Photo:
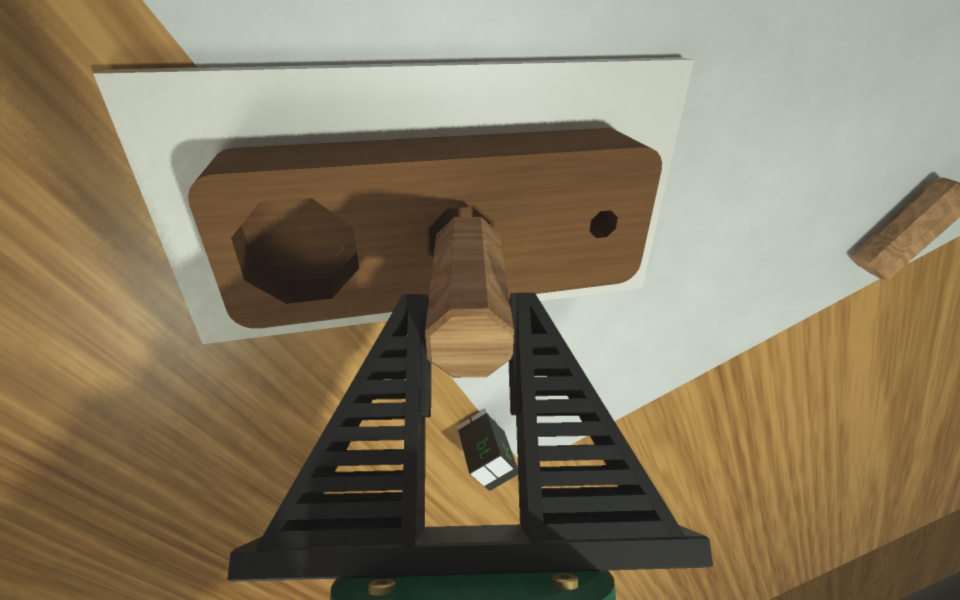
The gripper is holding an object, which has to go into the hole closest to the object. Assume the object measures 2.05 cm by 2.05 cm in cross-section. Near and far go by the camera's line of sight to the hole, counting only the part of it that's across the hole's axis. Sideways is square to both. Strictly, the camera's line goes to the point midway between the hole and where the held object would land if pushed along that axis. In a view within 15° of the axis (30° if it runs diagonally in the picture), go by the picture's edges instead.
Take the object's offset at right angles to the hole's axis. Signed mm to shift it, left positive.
1 mm
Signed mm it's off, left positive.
-1 mm
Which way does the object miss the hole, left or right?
right
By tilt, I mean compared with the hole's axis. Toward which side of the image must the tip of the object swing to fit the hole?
Left
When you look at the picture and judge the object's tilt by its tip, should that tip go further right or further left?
The tip should go further left.
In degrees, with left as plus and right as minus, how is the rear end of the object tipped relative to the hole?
+10.7°
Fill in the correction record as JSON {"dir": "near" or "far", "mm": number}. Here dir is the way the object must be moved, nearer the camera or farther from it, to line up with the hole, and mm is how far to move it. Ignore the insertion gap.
{"dir": "far", "mm": 2}
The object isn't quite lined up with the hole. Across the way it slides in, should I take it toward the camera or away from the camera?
away
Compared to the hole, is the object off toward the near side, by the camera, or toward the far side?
Toward the near side, 2 mm.
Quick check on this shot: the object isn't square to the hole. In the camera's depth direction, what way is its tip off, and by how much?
Away from the camera, 4.5°
